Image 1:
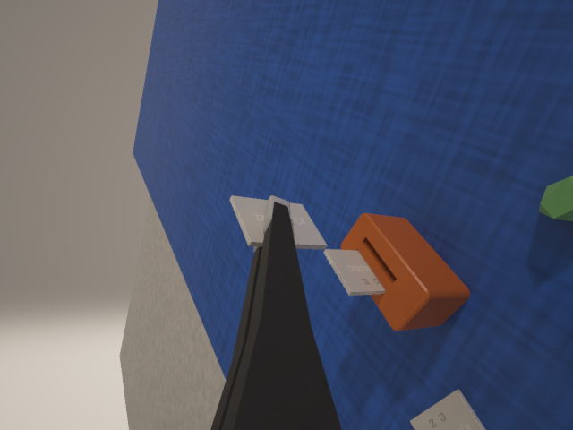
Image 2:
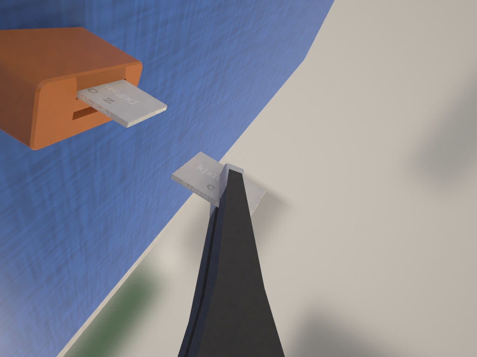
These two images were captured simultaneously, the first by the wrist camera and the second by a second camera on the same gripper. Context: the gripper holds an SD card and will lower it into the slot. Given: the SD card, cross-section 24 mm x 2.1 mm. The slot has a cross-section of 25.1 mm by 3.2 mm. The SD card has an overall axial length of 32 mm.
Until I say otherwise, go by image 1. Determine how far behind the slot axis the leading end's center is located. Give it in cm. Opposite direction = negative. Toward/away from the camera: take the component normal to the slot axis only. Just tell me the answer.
0.21
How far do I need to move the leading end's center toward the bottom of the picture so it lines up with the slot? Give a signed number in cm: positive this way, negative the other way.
1.22
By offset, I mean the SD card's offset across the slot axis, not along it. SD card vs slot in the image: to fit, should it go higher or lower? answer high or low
low
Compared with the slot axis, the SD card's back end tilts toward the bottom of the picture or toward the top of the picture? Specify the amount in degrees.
0 deg
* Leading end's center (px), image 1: (313, 225)
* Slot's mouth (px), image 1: (378, 259)
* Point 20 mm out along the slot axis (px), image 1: (344, 258)
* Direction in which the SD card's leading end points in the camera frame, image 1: [0.84, 0.09, 0.54]
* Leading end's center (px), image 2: (186, 163)
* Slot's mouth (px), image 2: (98, 107)
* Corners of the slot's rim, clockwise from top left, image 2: (73, 112), (121, 96), (119, 103), (72, 120)
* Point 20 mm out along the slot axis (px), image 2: (145, 135)
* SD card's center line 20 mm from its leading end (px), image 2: (230, 190)
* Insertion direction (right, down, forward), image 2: [-0.85, -0.52, 0.07]
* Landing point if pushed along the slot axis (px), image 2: (111, 118)
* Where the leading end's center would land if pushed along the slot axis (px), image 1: (375, 231)
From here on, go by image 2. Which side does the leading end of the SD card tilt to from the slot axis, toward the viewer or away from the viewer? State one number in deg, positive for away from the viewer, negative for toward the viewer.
0
